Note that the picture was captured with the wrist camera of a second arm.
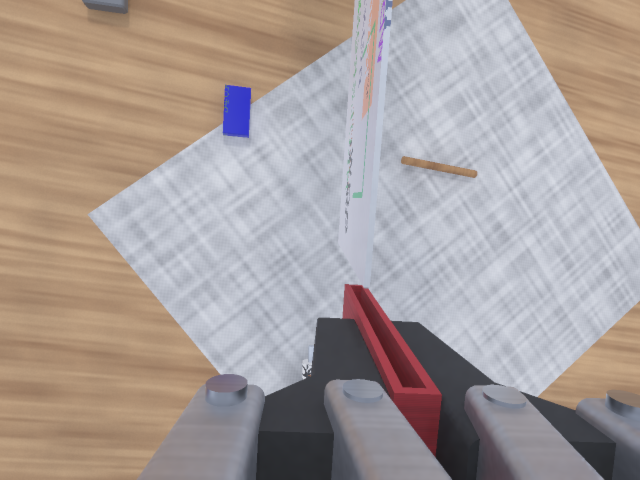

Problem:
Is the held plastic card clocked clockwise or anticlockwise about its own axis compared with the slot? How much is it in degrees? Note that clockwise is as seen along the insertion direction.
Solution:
clockwise, 1.0°

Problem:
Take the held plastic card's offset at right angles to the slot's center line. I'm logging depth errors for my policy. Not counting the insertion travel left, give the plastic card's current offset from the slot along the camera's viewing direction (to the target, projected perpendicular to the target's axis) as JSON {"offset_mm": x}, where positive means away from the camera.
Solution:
{"offset_mm": 5.8}

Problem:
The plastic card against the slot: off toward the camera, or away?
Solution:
away
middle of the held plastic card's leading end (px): (348, 259)
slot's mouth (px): (374, 318)
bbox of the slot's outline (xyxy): [350, 285, 426, 388]
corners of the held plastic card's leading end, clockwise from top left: (338, 244), (341, 244), (368, 286), (362, 286)
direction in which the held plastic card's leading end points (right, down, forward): [-0.06, 0.99, 0.11]
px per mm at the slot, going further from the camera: 1.5
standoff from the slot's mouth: 10.9 mm
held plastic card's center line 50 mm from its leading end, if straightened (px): (366, 18)
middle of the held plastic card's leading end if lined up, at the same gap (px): (378, 265)
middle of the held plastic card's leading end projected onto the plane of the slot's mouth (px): (345, 307)
